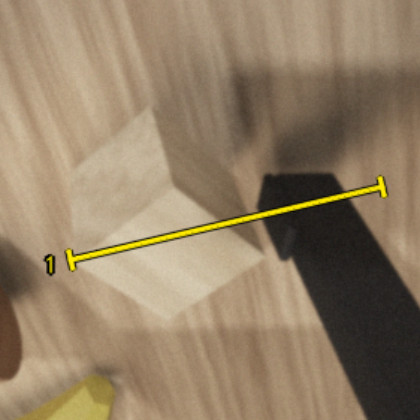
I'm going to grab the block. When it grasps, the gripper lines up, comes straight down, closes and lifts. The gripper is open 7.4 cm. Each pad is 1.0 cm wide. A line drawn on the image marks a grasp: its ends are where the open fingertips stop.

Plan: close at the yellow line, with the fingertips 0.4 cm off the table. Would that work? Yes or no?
No
